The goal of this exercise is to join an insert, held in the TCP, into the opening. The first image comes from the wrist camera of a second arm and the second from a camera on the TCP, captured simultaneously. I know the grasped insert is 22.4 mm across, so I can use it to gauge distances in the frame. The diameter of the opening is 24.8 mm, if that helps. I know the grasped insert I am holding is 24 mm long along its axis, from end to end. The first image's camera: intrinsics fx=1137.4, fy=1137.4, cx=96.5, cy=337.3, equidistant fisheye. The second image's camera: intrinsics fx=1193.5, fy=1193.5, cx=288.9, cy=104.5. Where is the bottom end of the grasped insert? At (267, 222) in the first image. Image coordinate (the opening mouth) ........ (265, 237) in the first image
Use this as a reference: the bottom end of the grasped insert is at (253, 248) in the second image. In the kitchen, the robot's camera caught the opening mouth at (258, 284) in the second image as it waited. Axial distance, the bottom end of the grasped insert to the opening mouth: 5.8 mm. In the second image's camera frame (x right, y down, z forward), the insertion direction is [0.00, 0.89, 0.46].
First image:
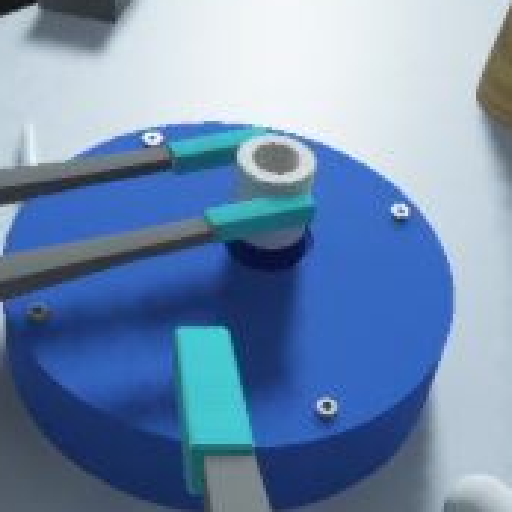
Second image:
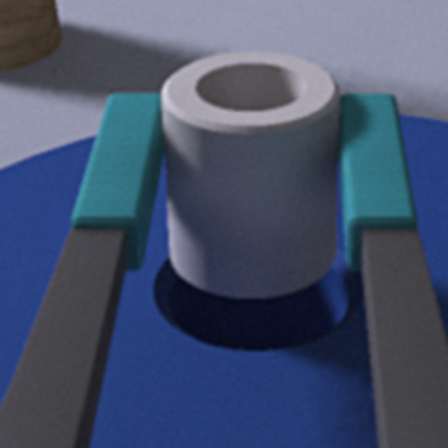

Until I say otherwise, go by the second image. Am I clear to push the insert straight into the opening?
Yes. It's lined up and straight, so guide it straight in.
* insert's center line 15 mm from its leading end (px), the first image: (273, 183)
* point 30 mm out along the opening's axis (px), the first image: (276, 160)
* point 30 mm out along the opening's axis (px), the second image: (255, 88)
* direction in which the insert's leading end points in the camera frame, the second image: [0.00, 0.89, 0.46]
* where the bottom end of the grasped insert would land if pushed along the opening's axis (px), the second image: (253, 283)
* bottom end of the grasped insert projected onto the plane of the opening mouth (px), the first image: (265, 236)

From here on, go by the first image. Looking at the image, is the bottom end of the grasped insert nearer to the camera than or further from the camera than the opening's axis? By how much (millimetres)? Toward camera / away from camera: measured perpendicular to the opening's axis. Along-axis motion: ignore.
0.6 mm further
